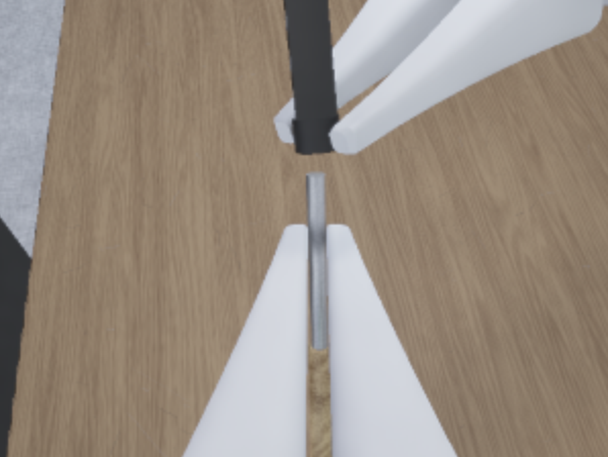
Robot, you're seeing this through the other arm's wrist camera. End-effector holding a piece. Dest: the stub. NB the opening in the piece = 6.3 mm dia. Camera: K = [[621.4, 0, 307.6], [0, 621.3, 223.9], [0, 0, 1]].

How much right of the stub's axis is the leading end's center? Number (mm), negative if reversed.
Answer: +1
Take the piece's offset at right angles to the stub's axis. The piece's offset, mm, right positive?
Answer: 1 mm
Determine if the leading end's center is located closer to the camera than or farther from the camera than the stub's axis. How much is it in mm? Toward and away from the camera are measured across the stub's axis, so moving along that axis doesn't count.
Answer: Unclear from this view: probably between 21 mm closer and 10 mm closer. A closer look or another angle would help.
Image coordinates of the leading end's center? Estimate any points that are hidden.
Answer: (318, 150)
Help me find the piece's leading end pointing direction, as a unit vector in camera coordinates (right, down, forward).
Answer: [0.10, 0.96, 0.25]
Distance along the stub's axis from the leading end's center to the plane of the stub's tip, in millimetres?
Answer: 10 mm
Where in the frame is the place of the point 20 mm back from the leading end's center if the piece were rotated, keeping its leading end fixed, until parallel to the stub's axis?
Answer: (316, 77)
